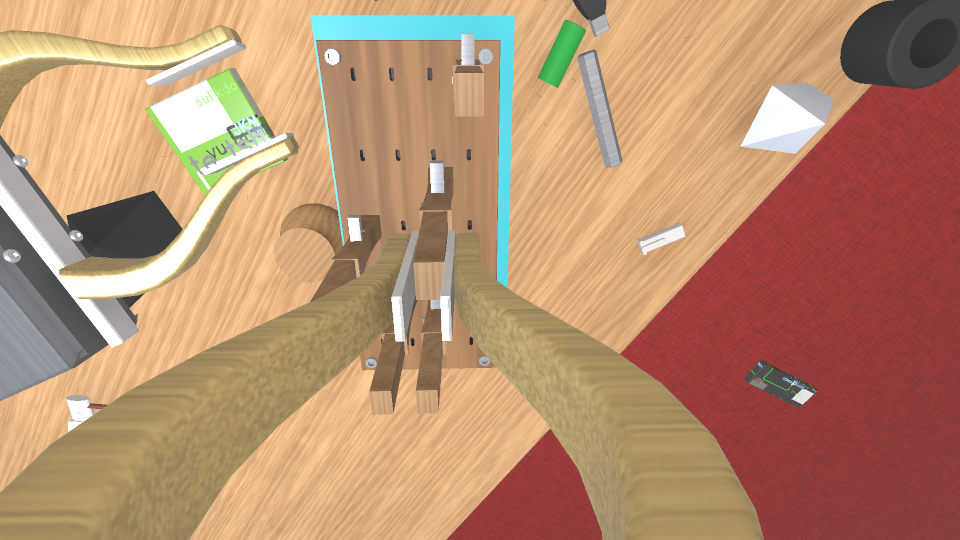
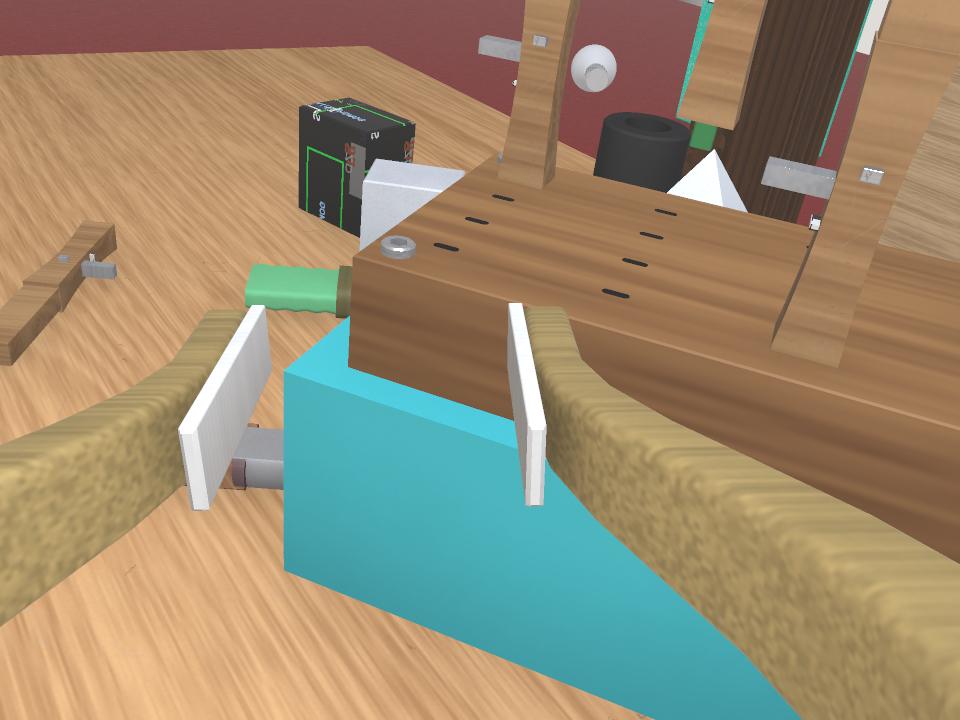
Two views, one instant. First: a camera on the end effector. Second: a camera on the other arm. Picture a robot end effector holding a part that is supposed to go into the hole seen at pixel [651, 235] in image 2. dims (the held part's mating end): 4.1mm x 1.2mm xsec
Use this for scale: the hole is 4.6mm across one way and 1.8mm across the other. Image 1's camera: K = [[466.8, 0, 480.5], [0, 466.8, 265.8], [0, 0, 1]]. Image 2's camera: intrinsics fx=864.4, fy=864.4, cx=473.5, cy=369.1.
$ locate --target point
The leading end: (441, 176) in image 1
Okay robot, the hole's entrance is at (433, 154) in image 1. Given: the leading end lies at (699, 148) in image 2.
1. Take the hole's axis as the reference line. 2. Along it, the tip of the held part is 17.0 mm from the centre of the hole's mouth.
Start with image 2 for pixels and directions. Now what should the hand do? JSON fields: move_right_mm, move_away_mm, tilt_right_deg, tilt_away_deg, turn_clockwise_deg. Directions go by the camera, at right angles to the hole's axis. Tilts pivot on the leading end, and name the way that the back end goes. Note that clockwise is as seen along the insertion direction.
{"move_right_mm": -4.7, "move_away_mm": -3.3, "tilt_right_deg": -1, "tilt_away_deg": -1, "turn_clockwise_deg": 0}
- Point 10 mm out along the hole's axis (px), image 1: (431, 160)
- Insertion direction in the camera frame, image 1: [-0.03, -0.43, 0.90]
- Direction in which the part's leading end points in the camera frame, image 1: [-0.04, -0.45, 0.89]
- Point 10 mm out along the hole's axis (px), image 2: (663, 185)
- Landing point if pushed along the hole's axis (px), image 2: (677, 234)
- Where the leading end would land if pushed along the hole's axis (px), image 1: (443, 165)
